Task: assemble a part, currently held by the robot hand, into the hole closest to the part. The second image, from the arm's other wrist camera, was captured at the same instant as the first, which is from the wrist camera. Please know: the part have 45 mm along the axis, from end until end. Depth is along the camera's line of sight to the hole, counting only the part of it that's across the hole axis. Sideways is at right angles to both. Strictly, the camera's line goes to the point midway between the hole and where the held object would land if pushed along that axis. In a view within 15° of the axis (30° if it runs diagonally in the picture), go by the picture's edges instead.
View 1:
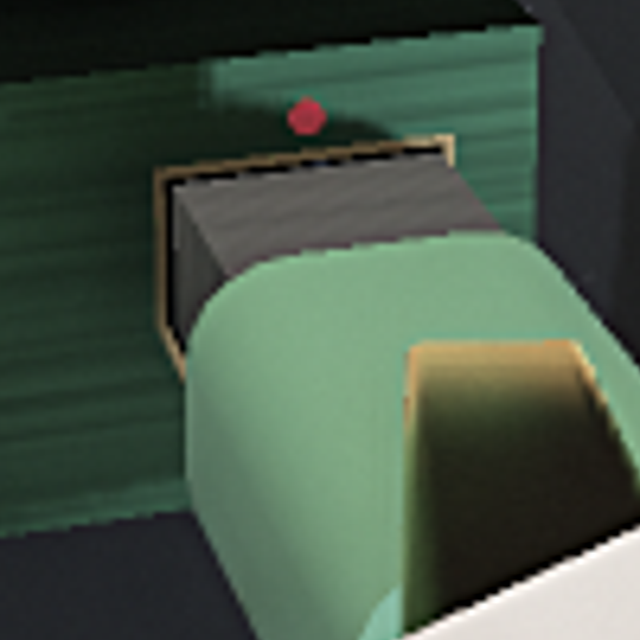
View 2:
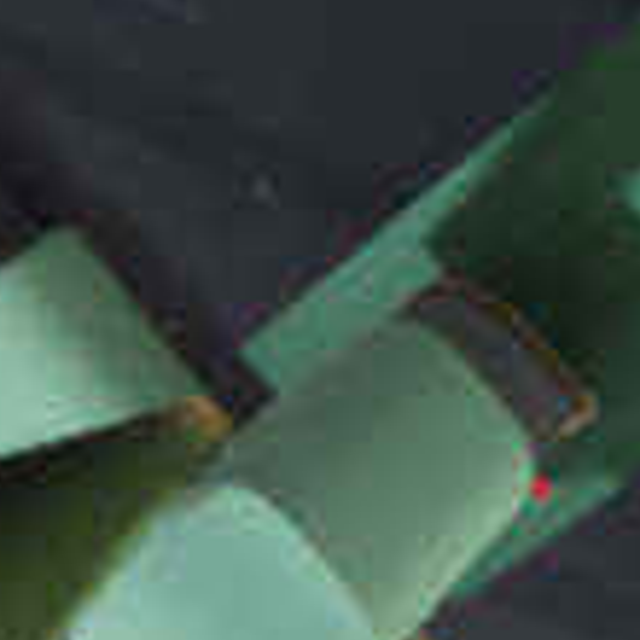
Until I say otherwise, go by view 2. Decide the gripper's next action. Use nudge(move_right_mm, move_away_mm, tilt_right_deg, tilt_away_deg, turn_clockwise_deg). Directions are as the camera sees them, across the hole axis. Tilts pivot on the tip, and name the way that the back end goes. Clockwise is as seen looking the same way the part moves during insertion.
nudge(0.0, -0.1, 0, 0, 0)
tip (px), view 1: (308, 283)
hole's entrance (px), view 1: (306, 282)
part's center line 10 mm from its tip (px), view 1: (358, 361)
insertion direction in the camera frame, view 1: [-0.28, -0.36, 0.89]
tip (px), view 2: (457, 390)
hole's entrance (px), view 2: (458, 389)
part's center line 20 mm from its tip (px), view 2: (361, 488)
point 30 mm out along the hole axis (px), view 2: (307, 542)
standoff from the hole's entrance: 0.2 mm
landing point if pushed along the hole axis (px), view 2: (458, 389)
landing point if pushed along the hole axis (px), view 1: (307, 282)
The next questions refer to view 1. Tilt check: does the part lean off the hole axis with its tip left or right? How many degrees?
0 degrees
